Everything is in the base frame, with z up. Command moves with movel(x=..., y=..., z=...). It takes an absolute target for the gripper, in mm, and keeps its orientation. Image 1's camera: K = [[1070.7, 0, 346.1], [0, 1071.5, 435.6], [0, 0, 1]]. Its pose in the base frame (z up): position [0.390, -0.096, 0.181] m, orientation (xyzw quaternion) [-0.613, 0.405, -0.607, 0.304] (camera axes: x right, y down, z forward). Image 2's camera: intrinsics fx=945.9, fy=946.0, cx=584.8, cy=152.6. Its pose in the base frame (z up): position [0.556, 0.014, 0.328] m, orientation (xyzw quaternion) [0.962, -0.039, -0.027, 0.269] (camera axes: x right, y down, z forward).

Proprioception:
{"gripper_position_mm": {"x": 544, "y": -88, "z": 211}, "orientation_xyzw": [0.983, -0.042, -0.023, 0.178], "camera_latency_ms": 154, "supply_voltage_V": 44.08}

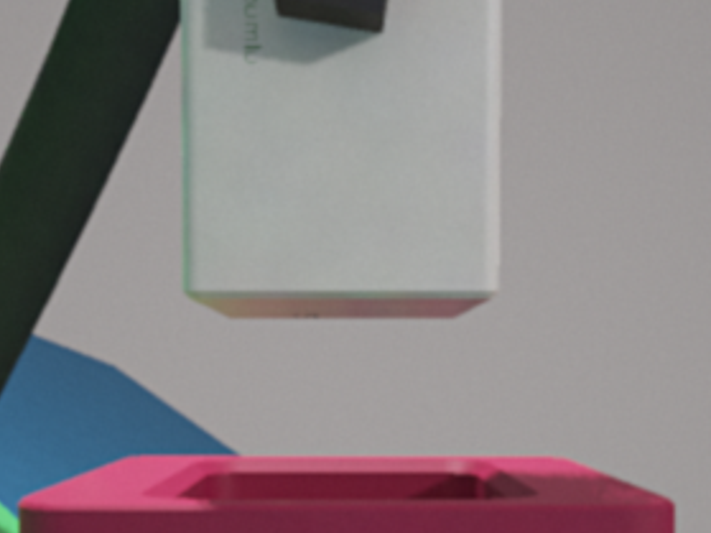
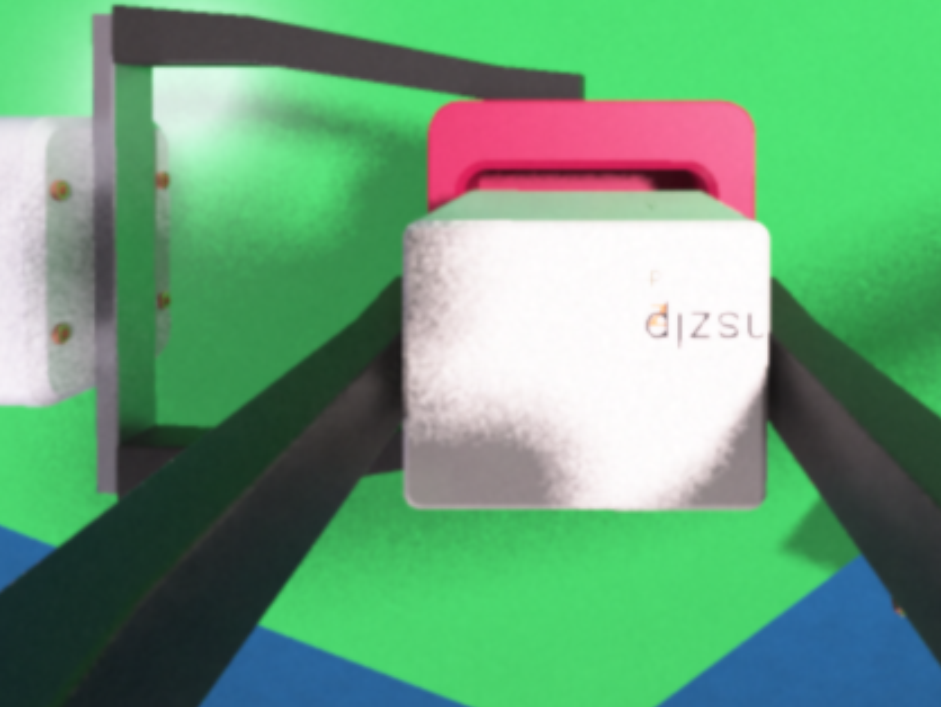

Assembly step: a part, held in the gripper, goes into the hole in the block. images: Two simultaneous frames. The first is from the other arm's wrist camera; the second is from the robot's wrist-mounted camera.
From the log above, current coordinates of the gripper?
{"x": 544, "y": -88, "z": 211}
